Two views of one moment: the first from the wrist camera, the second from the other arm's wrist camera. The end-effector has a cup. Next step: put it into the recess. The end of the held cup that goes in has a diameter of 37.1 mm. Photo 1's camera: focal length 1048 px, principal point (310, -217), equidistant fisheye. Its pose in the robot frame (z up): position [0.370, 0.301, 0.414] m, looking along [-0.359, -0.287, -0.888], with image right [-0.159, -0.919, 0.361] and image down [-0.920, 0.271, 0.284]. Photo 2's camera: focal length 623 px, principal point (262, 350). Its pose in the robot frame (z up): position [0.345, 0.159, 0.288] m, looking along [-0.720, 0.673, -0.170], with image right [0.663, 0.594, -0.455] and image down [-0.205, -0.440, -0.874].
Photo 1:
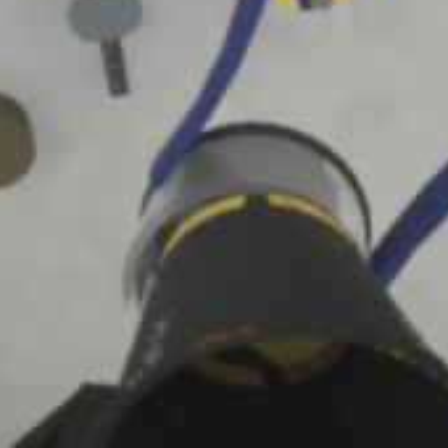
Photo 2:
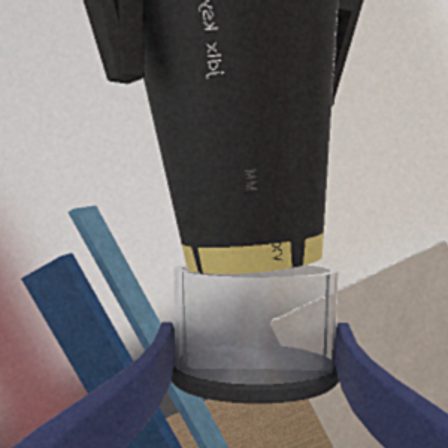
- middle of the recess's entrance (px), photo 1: (245, 294)
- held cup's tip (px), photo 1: (259, 285)
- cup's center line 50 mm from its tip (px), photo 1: (283, 438)
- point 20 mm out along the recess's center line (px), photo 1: (238, 346)
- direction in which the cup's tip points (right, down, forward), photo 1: [-0.11, 0.01, 0.99]
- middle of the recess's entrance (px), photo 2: (256, 268)
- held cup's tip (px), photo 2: (254, 261)
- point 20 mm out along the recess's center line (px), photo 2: (257, 195)
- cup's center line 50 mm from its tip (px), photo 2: (238, 63)
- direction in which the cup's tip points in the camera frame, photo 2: [0.08, 0.95, 0.29]
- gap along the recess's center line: 2 mm
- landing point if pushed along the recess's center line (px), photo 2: (254, 269)
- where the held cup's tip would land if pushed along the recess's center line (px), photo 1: (260, 280)

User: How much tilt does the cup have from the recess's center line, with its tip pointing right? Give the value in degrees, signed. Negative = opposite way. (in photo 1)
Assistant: -7

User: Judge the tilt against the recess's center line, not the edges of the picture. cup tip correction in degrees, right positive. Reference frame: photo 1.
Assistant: 7

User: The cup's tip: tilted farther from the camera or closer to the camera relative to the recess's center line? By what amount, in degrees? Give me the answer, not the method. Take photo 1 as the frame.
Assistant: farther, 1°

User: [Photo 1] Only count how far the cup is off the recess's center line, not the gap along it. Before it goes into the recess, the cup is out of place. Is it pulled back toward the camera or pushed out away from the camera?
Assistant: Pulled back

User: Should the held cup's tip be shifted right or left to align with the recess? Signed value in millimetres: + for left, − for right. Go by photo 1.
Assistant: +2

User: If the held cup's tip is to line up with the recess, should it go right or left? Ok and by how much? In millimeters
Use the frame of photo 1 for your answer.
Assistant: left, 2 mm

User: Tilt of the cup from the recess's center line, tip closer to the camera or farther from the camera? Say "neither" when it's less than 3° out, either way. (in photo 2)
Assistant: farther

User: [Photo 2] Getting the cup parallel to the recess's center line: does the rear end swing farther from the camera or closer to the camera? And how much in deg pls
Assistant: farther, 4°
